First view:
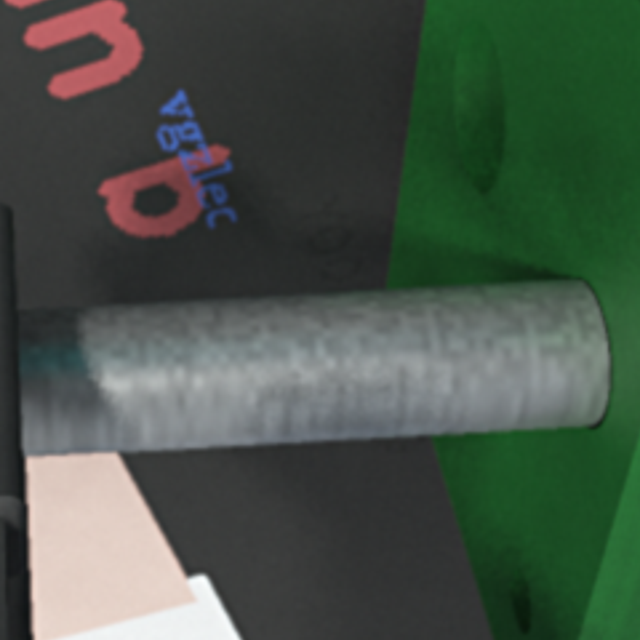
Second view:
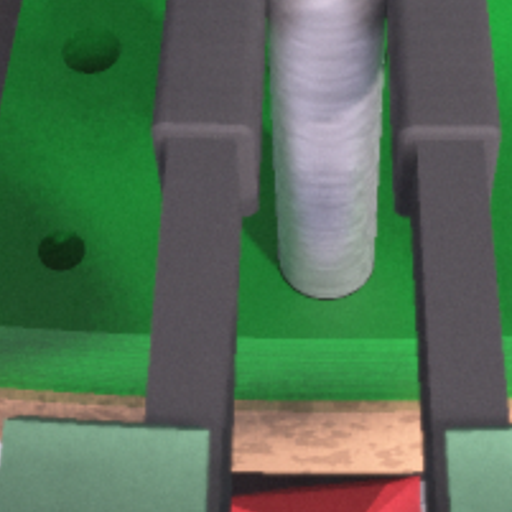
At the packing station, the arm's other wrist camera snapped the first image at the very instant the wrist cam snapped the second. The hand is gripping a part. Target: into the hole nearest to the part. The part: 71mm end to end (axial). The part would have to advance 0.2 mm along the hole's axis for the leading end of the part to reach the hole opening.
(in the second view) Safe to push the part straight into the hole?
Yes. It's lined up and straight, so guide it straight in.
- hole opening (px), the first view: (583, 352)
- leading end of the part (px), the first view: (582, 351)
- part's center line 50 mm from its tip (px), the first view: (32, 382)
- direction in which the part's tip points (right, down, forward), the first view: [1.00, -0.05, 0.03]
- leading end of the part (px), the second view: (326, 257)
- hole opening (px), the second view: (325, 258)
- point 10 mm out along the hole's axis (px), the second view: (325, 220)
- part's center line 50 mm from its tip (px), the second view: (326, 28)
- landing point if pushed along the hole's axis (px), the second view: (326, 258)
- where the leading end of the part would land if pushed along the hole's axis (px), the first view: (584, 351)
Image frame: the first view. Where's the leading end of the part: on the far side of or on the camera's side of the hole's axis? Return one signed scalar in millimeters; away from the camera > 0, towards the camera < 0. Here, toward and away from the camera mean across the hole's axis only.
-0.1
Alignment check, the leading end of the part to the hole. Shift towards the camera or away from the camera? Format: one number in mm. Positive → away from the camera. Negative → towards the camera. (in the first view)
0.1
